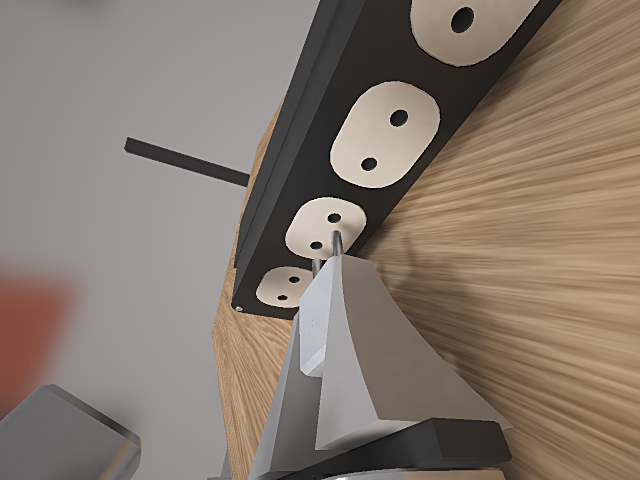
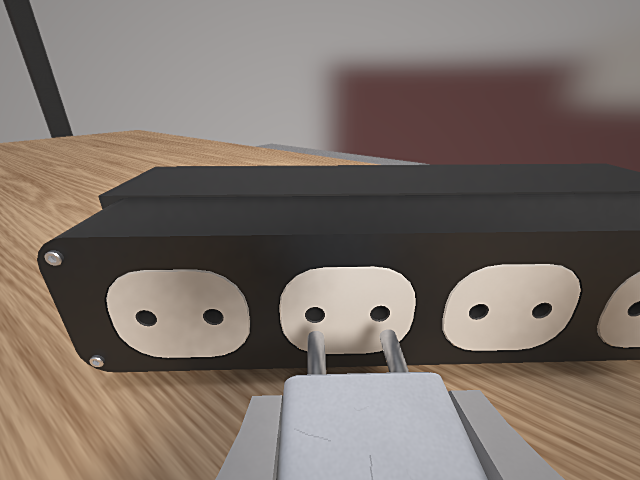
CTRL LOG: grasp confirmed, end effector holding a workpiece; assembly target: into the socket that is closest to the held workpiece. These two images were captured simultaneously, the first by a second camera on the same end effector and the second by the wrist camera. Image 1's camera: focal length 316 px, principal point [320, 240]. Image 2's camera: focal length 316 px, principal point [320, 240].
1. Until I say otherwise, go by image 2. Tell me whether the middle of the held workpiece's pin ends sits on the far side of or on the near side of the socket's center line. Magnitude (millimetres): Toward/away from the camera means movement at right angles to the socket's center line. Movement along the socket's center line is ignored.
0.3 mm to the near side
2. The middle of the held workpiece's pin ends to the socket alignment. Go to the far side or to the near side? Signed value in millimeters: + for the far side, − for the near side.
0.3
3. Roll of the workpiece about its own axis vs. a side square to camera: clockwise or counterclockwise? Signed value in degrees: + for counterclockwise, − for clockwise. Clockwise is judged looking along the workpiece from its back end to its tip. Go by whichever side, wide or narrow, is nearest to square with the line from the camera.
-10
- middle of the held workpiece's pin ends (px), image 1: [325, 247]
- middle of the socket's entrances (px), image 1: [324, 232]
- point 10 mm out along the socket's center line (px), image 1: [326, 249]
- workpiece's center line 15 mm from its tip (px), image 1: [328, 276]
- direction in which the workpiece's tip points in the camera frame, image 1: [-0.06, -0.74, 0.67]
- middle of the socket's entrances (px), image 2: [347, 314]
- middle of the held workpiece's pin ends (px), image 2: [351, 335]
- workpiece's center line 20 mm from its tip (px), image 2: [363, 402]
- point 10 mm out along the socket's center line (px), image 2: [351, 339]
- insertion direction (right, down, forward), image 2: [-0.03, -0.43, 0.90]
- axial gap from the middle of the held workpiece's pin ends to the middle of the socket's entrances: 8.9 mm
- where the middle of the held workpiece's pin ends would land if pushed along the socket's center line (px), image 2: [347, 313]
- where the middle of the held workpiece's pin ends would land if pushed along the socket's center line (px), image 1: [324, 232]
